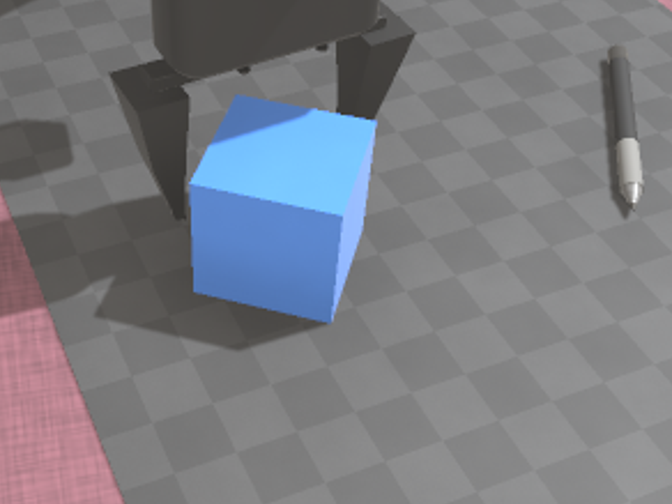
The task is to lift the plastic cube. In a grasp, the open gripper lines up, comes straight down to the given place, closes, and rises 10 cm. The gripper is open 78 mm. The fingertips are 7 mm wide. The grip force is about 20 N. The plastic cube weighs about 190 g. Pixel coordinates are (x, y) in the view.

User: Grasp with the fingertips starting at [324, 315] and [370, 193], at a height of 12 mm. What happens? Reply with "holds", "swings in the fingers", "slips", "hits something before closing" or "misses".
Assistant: holds
